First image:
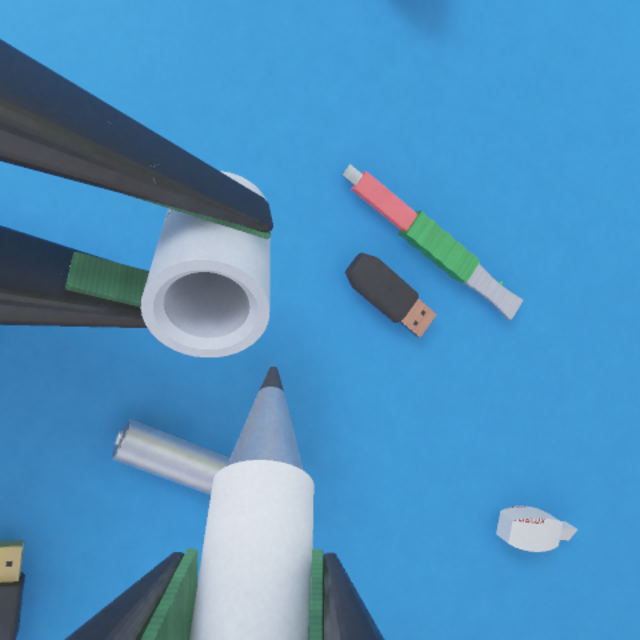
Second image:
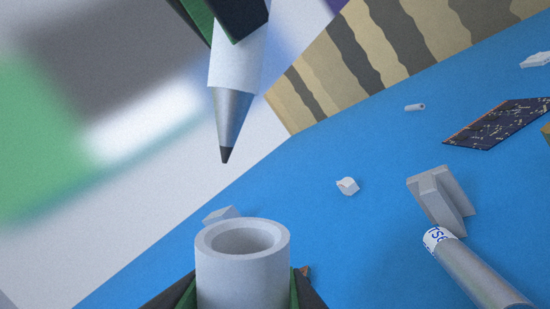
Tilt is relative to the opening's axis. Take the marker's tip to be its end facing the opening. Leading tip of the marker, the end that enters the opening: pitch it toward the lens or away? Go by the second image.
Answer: Toward the lens
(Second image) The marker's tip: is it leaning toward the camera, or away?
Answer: away
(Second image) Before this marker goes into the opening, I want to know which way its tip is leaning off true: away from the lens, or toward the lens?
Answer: Away from the lens
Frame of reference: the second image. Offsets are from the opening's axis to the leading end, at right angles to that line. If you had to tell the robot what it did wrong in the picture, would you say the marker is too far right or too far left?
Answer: I'd say it's too far left.
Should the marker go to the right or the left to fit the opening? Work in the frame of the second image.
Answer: It should go to the right.
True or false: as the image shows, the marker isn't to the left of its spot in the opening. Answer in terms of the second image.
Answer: False
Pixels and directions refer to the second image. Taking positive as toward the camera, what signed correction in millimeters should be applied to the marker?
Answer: +14 mm
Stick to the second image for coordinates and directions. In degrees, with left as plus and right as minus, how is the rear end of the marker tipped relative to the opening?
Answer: -8°
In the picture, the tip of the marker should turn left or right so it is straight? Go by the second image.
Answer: right
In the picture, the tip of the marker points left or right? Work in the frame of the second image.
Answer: left
